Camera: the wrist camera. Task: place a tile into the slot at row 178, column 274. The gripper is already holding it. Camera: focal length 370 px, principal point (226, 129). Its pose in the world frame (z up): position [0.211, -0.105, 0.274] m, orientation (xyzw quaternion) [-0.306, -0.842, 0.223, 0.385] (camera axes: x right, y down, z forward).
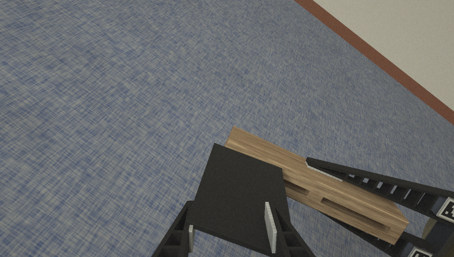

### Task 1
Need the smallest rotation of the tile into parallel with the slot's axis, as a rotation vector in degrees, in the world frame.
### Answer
[1, -1, -2]

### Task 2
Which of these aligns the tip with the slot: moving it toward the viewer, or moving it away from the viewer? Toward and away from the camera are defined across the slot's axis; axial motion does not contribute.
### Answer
Away

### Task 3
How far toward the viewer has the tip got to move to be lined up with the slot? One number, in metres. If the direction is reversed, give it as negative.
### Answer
-0.0149

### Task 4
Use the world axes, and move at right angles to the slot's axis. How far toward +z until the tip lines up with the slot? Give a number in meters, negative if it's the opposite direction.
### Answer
-0.0010

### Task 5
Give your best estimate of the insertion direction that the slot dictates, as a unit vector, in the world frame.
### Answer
[-0.89, -0.25, -0.38]

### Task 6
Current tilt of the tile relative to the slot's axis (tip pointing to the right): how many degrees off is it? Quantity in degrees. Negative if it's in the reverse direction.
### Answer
-1

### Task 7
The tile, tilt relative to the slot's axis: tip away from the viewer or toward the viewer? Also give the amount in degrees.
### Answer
Toward, 2°

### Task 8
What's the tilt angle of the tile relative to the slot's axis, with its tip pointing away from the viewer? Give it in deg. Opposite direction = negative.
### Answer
-2

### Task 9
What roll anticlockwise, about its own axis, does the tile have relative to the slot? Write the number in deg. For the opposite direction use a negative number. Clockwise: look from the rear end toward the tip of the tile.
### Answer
3

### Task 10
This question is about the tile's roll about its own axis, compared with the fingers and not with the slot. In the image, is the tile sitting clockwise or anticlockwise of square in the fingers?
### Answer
clockwise

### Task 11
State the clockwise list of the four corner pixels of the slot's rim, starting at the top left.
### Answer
(241, 160), (309, 190), (306, 196), (239, 165)

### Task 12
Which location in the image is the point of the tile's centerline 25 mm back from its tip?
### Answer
(246, 171)

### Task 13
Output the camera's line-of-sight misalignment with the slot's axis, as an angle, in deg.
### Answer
22°

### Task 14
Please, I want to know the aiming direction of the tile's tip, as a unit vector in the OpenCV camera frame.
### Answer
[0.08, -0.29, 0.96]

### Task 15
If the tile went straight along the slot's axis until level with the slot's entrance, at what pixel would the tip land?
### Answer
(247, 156)
